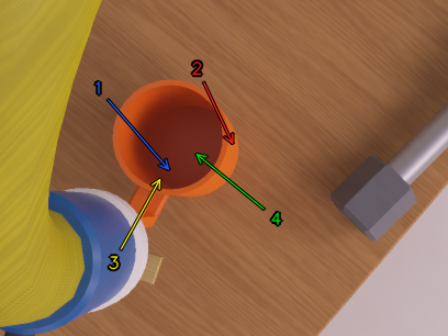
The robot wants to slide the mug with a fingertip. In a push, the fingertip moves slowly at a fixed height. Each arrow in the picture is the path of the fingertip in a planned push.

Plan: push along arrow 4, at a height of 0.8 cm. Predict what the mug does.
It slides, and turns counterclockwise by about 20° (seen from above).
